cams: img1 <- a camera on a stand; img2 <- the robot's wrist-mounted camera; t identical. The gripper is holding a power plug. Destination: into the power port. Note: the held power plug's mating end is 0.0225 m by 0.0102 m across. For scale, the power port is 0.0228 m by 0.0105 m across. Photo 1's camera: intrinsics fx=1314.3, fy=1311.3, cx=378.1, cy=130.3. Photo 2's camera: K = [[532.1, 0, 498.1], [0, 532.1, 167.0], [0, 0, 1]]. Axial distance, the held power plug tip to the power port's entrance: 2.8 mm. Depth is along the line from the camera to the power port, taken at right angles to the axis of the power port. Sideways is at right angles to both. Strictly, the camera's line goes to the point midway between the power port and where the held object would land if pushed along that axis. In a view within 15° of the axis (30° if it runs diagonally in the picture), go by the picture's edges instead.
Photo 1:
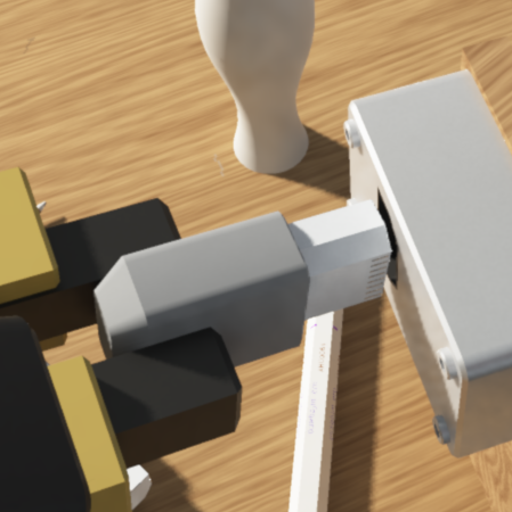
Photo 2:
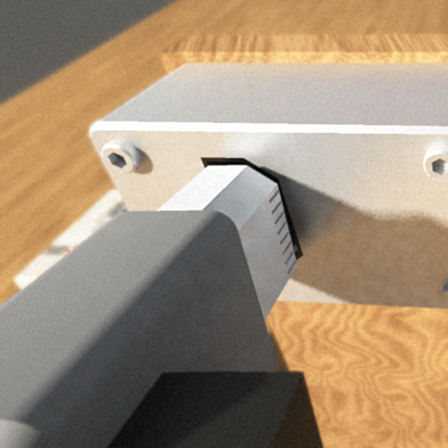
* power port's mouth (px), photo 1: [387, 244]
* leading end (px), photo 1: [376, 253]
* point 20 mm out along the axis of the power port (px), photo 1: [289, 273]
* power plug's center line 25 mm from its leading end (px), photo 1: [254, 290]
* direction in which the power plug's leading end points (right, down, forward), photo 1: [0.91, -0.25, 0.33]
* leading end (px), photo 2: [257, 226]
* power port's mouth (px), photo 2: [258, 217]
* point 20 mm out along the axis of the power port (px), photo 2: [190, 308]
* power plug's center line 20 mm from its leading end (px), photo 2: [192, 308]
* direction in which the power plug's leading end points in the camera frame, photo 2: [0.02, -0.45, 0.90]
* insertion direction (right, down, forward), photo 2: [0.10, -0.55, 0.83]
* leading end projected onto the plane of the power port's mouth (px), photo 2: [265, 215]
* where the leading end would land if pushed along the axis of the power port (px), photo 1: [390, 249]

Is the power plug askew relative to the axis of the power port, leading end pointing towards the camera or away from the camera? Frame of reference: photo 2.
away

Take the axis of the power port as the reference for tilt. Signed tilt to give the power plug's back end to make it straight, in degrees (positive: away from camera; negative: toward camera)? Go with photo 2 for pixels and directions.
+8°

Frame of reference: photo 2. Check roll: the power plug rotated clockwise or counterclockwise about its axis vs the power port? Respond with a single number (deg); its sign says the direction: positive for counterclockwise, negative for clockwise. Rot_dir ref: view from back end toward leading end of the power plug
0

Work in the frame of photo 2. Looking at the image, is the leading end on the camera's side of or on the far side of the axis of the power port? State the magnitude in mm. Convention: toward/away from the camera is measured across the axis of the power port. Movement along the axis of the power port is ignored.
1.5 mm to the camera's side
